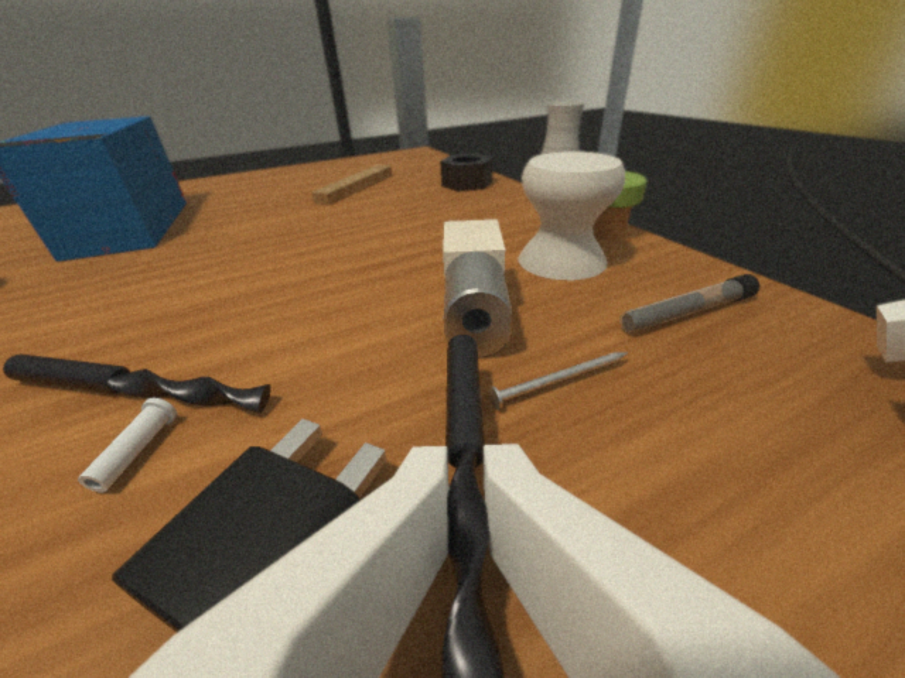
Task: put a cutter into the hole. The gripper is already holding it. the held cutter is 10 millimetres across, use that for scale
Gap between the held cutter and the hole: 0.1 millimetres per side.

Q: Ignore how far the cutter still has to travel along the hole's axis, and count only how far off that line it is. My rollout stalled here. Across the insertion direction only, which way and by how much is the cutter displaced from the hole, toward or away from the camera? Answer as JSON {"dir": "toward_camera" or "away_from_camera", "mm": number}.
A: {"dir": "away_from_camera", "mm": 2.6}

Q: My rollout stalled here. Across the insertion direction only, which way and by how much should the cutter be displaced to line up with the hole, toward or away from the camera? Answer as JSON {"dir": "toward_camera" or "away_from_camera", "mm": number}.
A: {"dir": "toward_camera", "mm": 2.6}

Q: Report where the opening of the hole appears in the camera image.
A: [476, 321]

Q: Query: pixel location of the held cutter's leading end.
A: [462, 344]

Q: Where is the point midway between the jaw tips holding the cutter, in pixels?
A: [466, 481]

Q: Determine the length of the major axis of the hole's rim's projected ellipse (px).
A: 29 px

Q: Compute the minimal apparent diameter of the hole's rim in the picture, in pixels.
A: 24 px

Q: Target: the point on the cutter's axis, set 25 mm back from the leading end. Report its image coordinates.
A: [463, 397]

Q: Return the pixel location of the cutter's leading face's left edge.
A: [450, 345]

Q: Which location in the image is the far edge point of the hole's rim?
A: [477, 333]

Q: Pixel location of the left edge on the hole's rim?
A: [462, 322]

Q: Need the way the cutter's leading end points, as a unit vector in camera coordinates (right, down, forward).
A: [0.00, -0.58, 0.81]

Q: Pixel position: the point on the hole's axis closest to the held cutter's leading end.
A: [478, 337]

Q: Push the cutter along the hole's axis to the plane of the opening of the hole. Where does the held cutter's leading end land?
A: [461, 328]

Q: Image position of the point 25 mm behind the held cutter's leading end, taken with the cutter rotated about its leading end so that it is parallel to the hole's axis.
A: [463, 397]
